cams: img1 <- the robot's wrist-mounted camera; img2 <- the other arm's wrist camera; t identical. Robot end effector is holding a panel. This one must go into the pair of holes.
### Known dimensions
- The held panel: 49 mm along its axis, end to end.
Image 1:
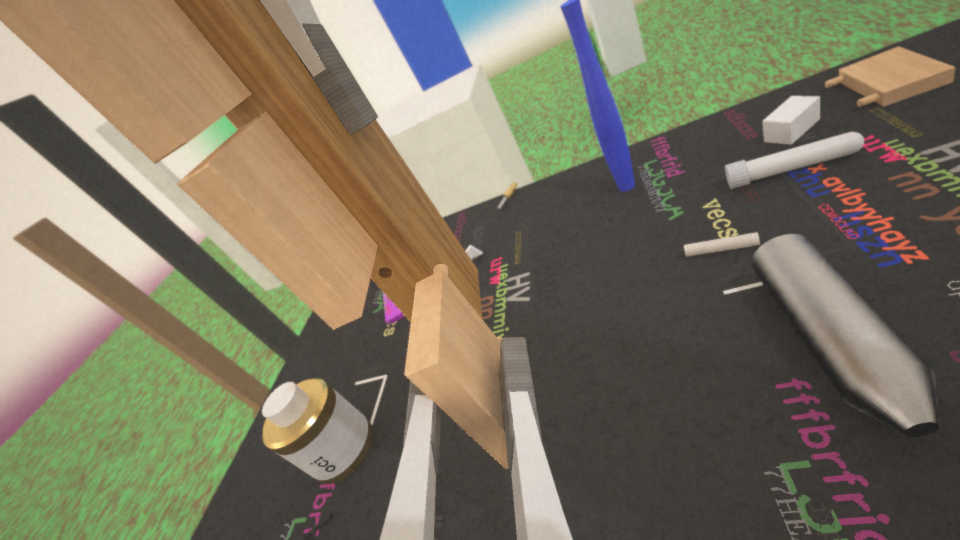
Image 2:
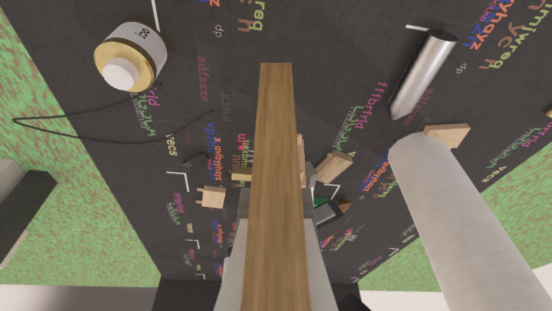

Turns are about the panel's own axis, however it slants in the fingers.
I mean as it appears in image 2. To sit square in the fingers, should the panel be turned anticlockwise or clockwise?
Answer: anticlockwise
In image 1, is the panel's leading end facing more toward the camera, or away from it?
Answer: away
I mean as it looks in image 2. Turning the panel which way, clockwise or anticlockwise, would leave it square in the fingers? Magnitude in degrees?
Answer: anticlockwise, 30°
